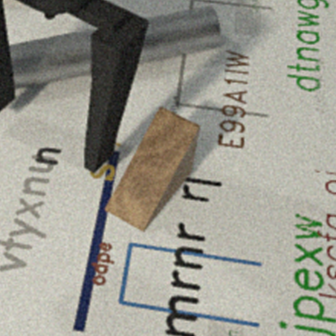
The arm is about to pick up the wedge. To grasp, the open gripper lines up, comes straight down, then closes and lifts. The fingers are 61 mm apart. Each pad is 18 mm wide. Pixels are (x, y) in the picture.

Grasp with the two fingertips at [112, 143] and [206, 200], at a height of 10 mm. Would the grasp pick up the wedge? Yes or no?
Yes
